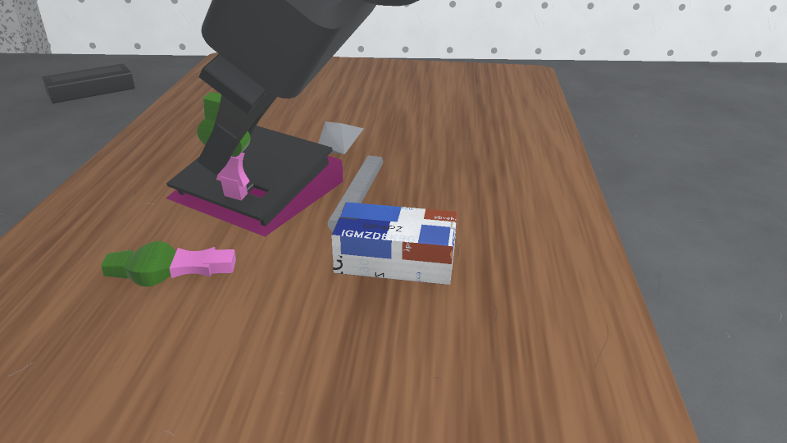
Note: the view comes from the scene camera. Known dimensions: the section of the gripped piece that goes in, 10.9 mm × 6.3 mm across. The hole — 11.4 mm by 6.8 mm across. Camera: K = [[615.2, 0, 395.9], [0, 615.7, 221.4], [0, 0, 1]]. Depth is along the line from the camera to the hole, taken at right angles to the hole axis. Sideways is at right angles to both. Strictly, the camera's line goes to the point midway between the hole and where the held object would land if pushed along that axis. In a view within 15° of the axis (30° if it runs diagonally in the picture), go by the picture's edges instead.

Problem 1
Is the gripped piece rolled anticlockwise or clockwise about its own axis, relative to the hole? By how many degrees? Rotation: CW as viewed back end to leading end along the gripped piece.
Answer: 9° anticlockwise
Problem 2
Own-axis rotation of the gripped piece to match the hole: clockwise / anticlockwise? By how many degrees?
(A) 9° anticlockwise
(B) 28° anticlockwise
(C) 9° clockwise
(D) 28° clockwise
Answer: C
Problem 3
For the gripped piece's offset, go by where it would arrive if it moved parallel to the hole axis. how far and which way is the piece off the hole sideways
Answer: 11.4 mm left
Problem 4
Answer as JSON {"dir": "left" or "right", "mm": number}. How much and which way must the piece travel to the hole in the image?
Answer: {"dir": "right", "mm": 11.4}
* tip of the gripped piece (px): x=236, y=195
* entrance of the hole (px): x=256, y=190
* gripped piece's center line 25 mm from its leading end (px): x=228, y=157
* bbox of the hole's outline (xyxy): [245, 184, 268, 197]
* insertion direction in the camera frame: [0.10, 0.73, 0.68]
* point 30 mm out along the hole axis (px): x=242, y=146
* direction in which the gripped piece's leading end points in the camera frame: [-0.01, 0.75, 0.66]
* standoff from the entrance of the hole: 1.4 mm
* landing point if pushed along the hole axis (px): x=236, y=197
